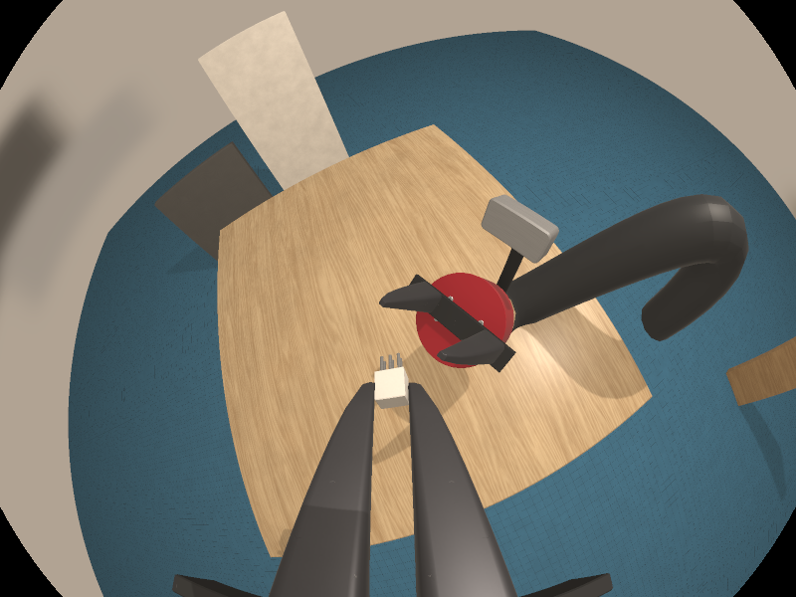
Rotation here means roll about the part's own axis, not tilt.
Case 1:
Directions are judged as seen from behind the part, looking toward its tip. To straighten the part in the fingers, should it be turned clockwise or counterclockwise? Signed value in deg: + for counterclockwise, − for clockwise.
-16
